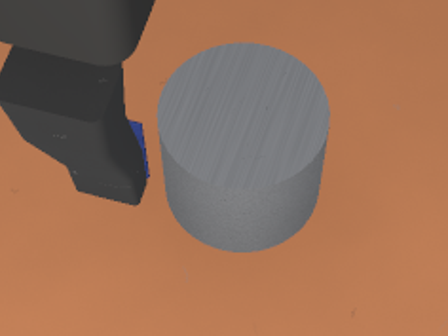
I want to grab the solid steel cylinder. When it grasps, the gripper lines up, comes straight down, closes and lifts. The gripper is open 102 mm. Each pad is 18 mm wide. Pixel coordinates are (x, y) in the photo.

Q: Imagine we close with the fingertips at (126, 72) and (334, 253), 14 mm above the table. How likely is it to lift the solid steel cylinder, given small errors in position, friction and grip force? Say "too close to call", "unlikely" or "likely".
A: likely
